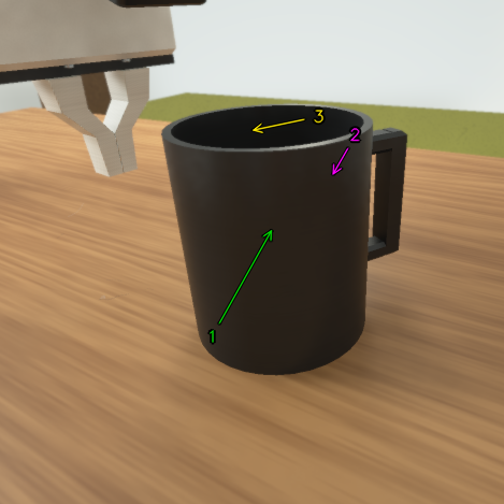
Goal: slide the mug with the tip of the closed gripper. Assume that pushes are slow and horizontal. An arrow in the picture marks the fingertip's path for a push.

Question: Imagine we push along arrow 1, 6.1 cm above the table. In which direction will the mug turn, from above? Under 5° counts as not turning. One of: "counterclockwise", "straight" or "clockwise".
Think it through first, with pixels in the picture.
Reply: The push goes from (219, 323) to (271, 230).
In the picture, it goes mostly up.
The center of mass is at (288, 240). Projected to the push's height, it's at (286, 201).
The push's line passes through the center of mass.
Pushing up, through the center of mass, slides it with almost no turn.
Answer: straight
